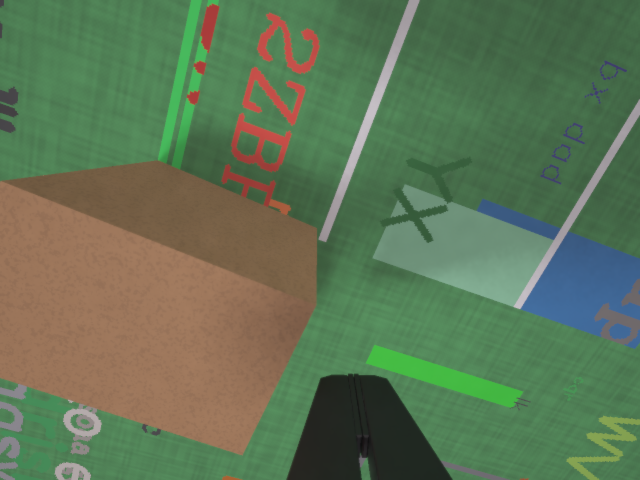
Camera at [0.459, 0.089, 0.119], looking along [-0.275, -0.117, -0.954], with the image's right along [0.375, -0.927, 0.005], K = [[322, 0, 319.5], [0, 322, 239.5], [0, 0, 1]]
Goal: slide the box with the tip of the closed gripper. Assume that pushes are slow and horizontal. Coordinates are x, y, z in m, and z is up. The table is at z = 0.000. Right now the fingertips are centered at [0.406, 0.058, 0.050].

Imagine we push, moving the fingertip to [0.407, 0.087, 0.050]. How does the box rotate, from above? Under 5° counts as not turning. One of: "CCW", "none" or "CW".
none

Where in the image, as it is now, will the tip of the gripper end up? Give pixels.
[248, 346]
